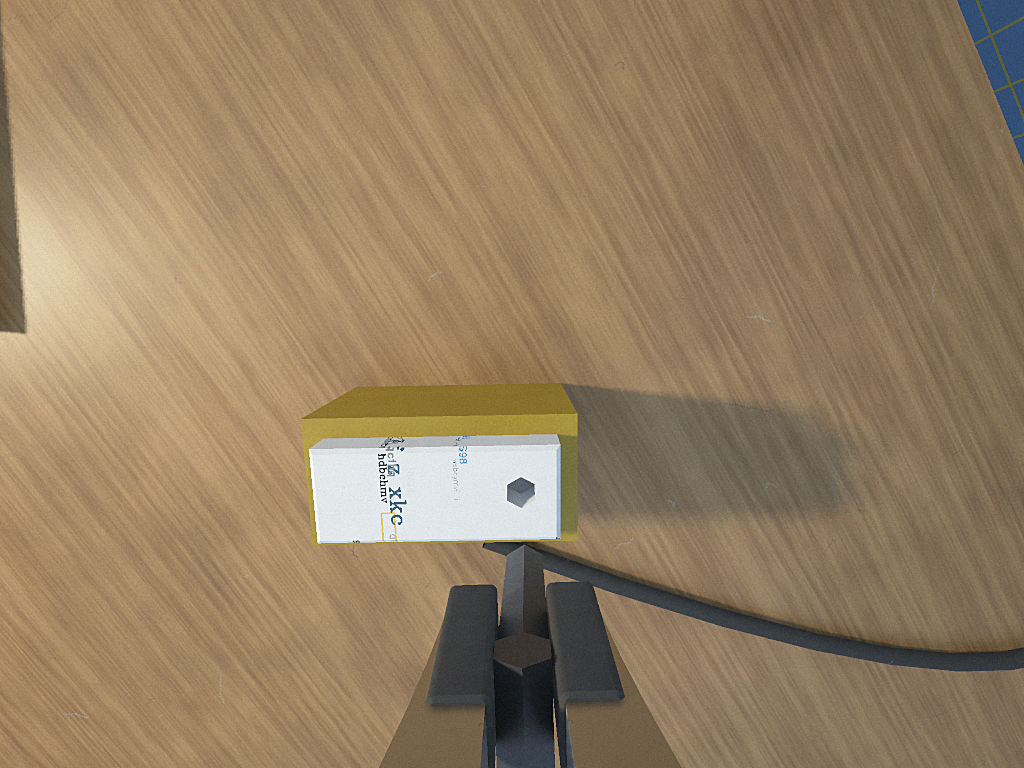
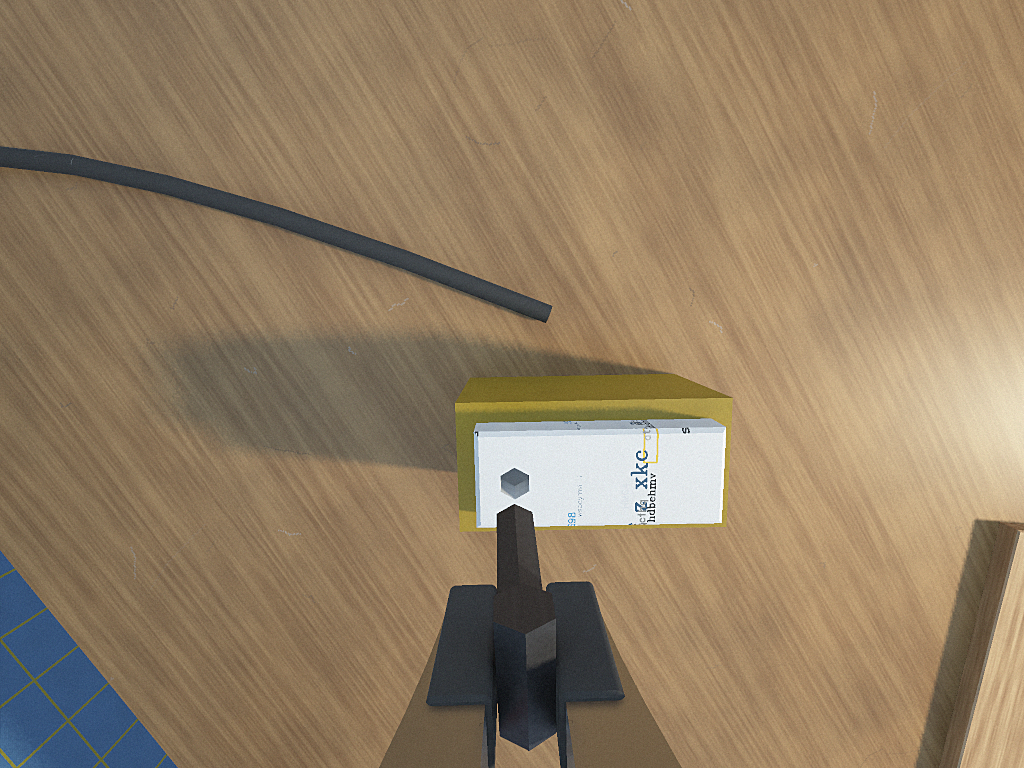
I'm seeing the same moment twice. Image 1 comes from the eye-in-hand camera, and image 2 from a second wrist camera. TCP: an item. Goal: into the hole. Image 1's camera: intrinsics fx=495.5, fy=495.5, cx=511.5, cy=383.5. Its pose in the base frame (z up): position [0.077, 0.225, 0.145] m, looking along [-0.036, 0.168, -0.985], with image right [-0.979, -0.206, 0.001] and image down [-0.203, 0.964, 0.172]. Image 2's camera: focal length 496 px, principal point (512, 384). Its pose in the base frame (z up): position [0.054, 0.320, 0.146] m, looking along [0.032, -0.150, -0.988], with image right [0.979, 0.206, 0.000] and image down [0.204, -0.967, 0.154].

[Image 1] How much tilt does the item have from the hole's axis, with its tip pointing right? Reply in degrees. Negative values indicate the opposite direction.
1
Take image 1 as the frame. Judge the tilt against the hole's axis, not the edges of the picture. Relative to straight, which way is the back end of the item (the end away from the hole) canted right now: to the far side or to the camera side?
Camera side
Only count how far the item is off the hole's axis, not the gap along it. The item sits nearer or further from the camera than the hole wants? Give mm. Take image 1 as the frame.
Further, 3.2 mm.
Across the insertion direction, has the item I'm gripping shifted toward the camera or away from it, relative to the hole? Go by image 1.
It has shifted away from the camera.
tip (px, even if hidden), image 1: (524, 563)
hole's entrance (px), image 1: (521, 492)
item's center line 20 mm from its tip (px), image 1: (524, 609)
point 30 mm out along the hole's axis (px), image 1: (524, 548)
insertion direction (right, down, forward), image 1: [0.00, -0.17, 0.99]
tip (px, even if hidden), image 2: (514, 520)
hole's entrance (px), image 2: (514, 483)
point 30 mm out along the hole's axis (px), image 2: (515, 534)
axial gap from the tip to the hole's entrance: 30.2 mm
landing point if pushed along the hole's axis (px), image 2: (514, 471)
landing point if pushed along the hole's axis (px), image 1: (521, 504)
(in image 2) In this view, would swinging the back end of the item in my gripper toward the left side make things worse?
No
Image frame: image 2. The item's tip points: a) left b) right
a
